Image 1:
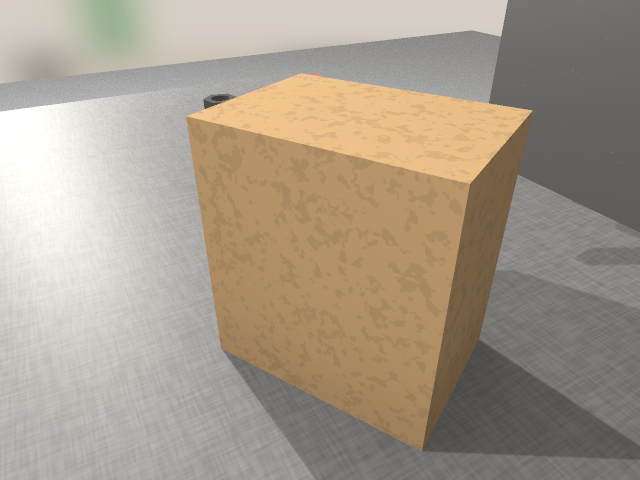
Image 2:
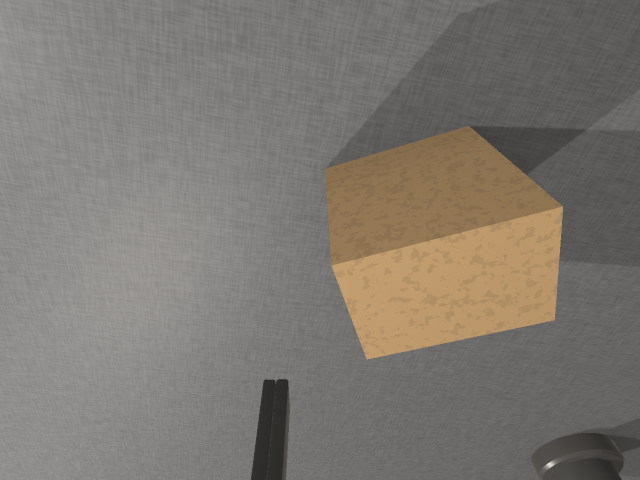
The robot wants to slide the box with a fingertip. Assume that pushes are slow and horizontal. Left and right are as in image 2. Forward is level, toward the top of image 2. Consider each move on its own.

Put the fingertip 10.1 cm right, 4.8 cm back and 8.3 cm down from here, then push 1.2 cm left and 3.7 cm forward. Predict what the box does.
It slides, and turns counterclockwise by about 25° (seen from above).

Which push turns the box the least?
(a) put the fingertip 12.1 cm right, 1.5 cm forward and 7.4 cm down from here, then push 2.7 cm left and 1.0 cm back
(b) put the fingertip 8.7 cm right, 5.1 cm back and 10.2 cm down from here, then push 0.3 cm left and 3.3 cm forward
(a)

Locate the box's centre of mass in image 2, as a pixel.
[422, 232]

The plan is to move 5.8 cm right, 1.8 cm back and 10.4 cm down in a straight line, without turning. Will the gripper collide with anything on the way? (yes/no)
yes
